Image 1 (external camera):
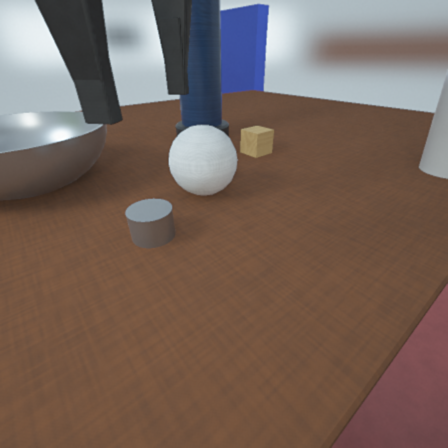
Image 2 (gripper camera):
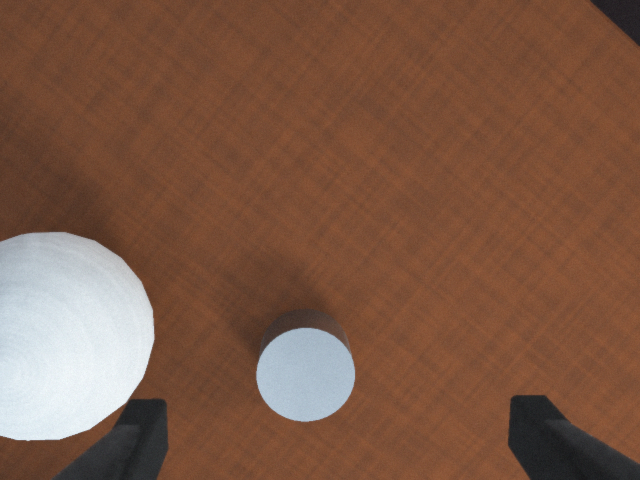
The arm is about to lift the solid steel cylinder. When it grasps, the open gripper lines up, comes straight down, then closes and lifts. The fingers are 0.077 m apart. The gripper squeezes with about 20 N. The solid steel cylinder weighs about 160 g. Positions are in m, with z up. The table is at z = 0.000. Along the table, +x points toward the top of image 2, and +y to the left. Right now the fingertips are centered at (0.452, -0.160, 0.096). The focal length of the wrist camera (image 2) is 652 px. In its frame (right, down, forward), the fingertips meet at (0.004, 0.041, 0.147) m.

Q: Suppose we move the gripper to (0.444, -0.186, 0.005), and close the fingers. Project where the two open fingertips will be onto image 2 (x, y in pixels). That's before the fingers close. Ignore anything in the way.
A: (289, 329) and (499, 328)

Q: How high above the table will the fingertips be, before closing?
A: 0.005 m

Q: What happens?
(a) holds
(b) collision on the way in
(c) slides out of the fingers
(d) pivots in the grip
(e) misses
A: b
